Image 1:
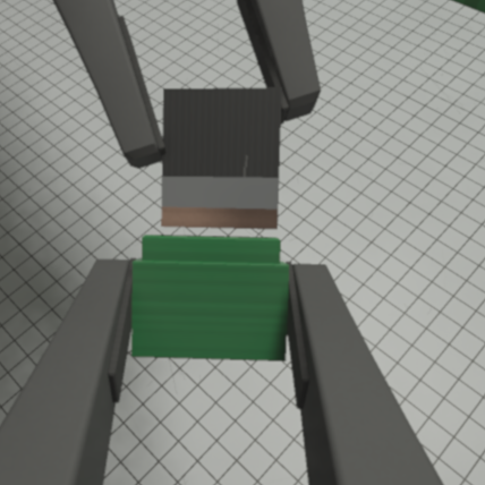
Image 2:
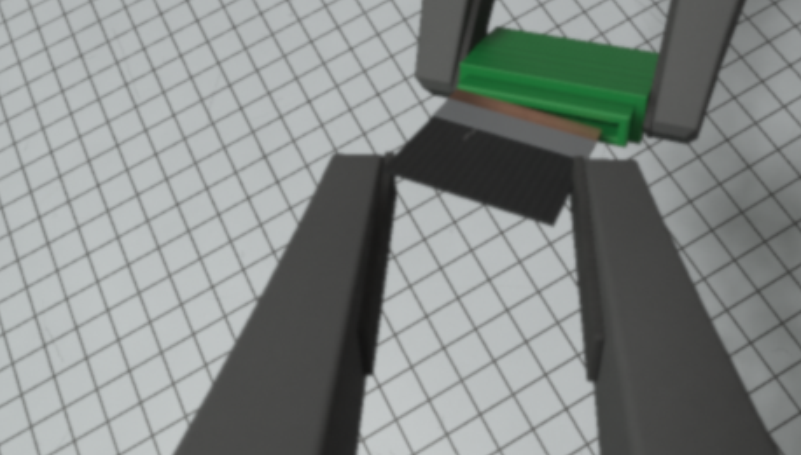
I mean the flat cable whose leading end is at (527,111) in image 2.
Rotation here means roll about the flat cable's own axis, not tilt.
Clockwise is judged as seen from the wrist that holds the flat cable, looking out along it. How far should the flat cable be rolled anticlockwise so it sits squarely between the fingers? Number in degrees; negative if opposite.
8
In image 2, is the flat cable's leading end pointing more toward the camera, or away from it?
away
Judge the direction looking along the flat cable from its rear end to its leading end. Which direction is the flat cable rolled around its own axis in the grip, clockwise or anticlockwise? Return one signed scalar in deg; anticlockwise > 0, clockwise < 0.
-8
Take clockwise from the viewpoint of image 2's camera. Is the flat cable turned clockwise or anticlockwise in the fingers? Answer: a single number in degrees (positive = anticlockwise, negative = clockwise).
-8
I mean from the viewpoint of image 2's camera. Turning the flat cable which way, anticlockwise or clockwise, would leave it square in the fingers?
anticlockwise
